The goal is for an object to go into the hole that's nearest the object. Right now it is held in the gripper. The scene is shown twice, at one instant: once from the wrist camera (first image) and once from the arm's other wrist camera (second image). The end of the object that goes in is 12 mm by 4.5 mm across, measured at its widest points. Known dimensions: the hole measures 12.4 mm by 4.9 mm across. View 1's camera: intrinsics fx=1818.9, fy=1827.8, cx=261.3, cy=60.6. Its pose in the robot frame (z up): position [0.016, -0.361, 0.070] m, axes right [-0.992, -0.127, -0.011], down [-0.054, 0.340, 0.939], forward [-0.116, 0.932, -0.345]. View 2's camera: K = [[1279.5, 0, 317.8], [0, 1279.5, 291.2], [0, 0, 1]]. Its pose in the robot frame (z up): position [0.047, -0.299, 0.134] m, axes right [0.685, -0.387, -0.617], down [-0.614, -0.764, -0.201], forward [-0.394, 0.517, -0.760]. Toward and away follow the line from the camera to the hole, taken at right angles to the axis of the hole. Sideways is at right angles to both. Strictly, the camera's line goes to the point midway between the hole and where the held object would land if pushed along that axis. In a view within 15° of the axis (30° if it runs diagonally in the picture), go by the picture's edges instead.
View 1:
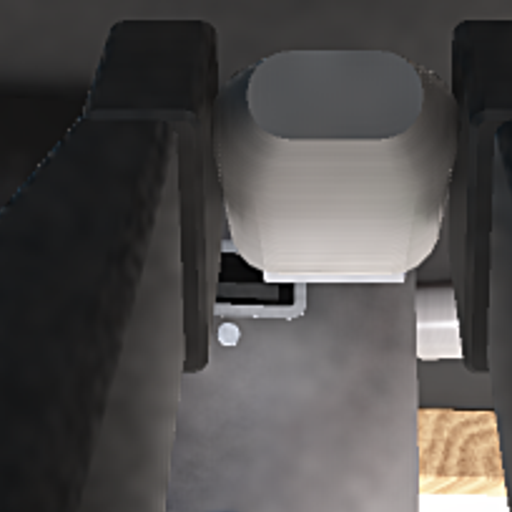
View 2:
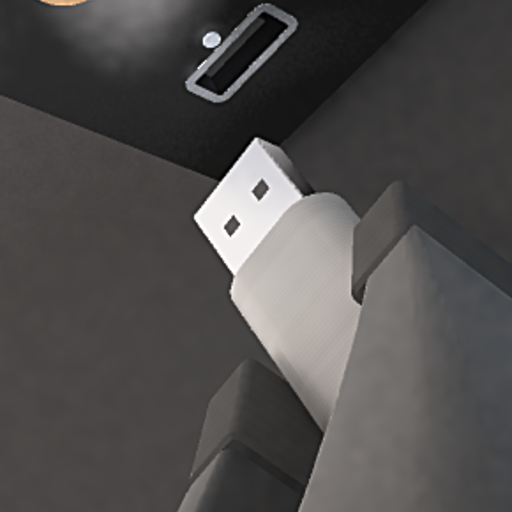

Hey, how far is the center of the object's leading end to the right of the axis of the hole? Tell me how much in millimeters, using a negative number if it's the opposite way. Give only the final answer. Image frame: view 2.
-7.3
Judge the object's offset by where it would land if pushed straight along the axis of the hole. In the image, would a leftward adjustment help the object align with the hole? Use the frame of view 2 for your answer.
No
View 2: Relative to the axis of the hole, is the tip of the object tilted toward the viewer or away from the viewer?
Away
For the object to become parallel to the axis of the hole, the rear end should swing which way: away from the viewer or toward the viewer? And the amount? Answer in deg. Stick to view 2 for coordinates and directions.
Away, 5 deg
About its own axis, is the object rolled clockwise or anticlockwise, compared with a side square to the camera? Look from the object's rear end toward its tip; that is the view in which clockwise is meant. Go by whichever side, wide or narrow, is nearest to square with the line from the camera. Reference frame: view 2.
Anticlockwise
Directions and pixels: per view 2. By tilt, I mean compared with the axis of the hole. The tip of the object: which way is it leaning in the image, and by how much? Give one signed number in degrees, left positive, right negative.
8°
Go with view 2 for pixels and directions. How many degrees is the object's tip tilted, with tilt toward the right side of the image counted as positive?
-8°
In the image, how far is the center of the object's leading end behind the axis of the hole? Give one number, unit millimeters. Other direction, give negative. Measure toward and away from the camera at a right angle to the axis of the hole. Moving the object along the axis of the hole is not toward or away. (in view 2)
2.2
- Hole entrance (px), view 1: (228,278)
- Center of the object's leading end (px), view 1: (334,257)
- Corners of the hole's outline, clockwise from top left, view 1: (163,249), (295,255), (294,307), (161,301)
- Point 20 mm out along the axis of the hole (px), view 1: (255,222)
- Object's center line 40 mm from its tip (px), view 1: (334,111)
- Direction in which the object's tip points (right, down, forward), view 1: [0.04, 0.34, 0.94]
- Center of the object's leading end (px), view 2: (236,182)
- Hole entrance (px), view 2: (241,54)
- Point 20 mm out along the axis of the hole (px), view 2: (306,176)
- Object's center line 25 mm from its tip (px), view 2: (347,329)
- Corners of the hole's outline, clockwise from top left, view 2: (263,10), (290,25), (221,96), (193,83)
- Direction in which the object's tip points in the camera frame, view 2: [-0.49, -0.65, 0.58]
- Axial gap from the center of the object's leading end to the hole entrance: 14.7 mm
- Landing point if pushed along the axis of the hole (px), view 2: (192,93)
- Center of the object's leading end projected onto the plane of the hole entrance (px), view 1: (308,295)
